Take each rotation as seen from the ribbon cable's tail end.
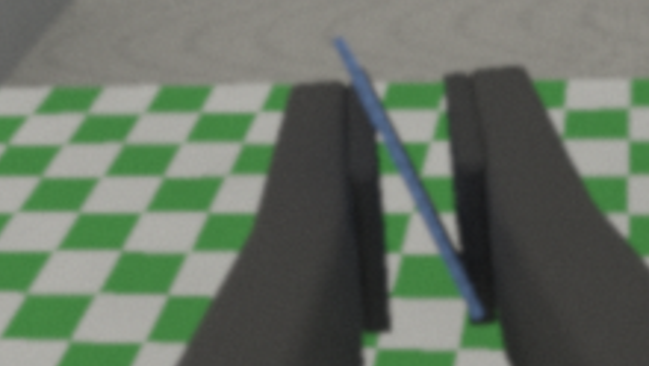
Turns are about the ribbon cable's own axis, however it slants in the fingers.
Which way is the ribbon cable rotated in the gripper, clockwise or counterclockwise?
Counterclockwise

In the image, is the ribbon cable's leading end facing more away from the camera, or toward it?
Away

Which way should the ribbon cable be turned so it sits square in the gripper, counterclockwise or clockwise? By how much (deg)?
23° clockwise
